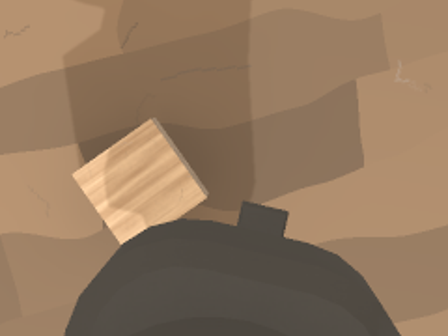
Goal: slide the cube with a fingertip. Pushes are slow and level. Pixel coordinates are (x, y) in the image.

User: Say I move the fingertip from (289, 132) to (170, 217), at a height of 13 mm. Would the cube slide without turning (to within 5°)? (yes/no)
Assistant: no
